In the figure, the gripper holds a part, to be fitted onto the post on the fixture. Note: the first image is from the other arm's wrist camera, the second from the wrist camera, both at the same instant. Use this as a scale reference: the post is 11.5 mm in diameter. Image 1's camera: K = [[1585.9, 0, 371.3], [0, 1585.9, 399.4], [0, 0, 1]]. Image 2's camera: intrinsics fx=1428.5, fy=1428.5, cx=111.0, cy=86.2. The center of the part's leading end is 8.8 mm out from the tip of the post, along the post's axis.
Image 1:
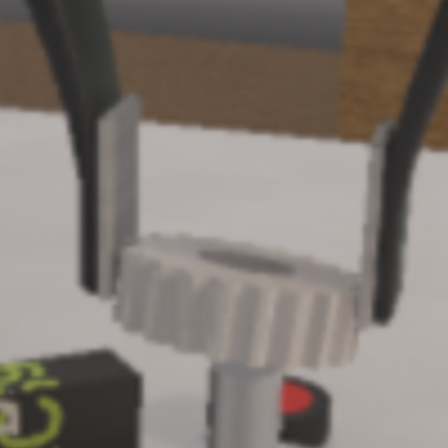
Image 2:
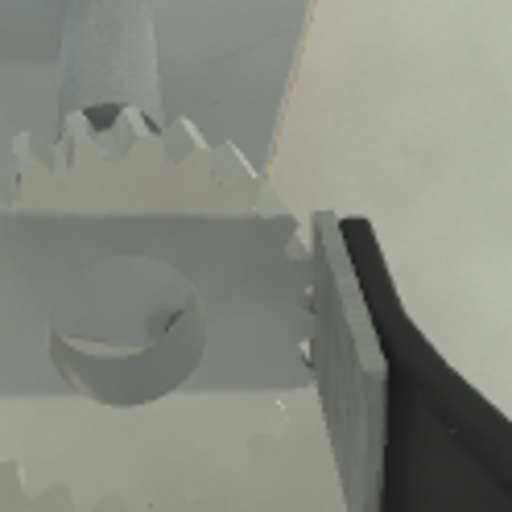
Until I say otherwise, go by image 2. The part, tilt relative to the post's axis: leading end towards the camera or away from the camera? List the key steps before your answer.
Leading end at [114, 288]
10 mm back along its center line: [126, 326]
If it were straight, that would be at [115, 342]
The difference has a component of 14.7 px towards the camera
At about 9.22 px/mm, that's 14.7 / 9.22 = 1.6 mm
Its rear end leans asin(1.6 / 10) = 9° that way, so its leading end points away from the camera
Final answer: away
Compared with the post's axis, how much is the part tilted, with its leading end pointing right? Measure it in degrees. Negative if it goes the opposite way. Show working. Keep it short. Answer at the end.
Leading end at [114, 288]
10 mm back along its center line: [126, 326]
If it were straight, that would be at [115, 342]
The difference has a component of 10.7 px right
At about 10.73 px/mm, that's 10.7 / 10.73 = 1.0 mm
Its rear end leans asin(1.0 / 10) = 6° that way, so its leading end points left
Final answer: -6
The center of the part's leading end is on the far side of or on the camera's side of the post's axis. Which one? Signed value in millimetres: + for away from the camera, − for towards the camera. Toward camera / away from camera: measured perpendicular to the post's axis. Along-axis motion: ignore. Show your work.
Image 2: leading end at [114, 288], post at [110, 155]
Image 1: leading end at [234, 335], post at [245, 364]
Let g be the gap along the axis, d the offset away from image 2's camera, and s the offset to the right in image 2
s ≈ 0.0 mm
In image 2 it looks 13.3 mm out along the axis: 0.42 g + 0.91 d = 13.3
In image 1 it looks 4.3 mm out along the axis: 0.93 g - 0.37 d - 0.07 s = 4.3
Solving: g = 8.8 mm, d = 10.5 mm
Final answer: 10.5
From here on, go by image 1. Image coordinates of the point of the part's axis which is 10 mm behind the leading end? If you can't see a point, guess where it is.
[245, 270]
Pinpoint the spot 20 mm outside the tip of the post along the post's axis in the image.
[251, 243]
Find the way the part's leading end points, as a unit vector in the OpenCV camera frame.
[-0.19, 0.95, 0.24]
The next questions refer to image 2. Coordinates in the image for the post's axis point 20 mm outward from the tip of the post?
[113, 249]
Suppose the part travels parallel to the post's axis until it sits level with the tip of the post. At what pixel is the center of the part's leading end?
[113, 245]
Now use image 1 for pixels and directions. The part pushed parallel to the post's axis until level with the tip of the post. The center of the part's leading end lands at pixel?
[232, 388]
